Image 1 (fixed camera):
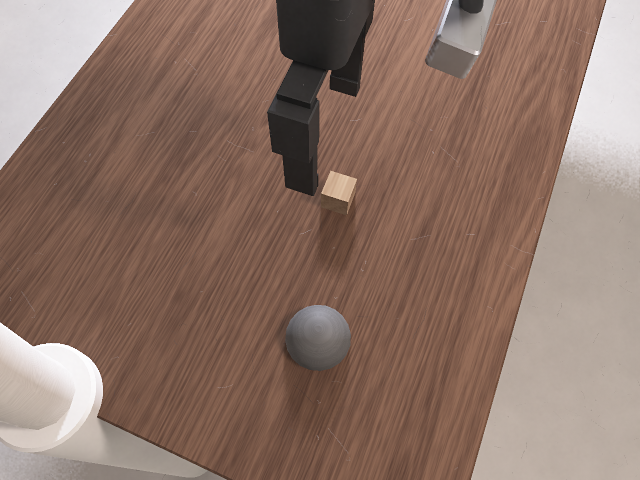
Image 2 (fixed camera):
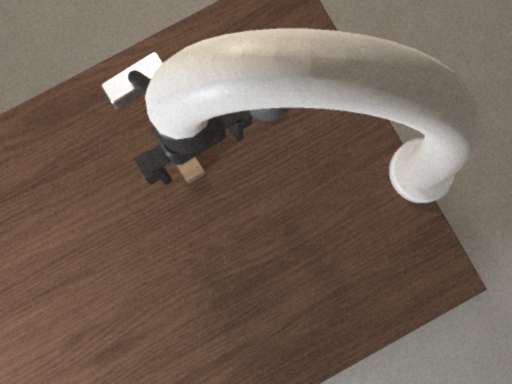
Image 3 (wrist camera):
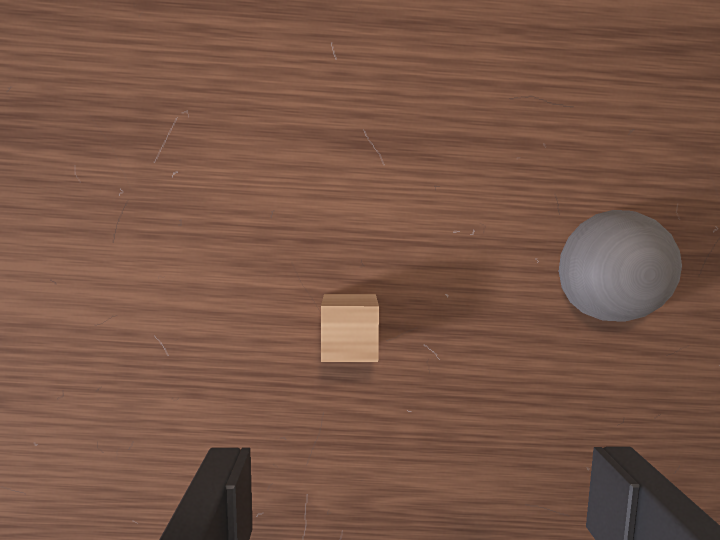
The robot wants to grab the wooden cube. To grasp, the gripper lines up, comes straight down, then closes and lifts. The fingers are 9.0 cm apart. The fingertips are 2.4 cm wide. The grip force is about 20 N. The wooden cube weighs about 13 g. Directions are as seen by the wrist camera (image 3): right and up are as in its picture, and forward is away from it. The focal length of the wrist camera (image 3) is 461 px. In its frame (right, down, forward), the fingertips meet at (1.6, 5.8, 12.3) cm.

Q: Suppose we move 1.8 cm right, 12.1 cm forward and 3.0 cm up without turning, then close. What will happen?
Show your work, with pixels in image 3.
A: Open fingertips: (340, 321) and (509, 322)
Their height above the table: 0.8 cm
Way in: a finger hits the wooden cube at (335, 355).
Answer: A finger hits the wooden cube on the way in.
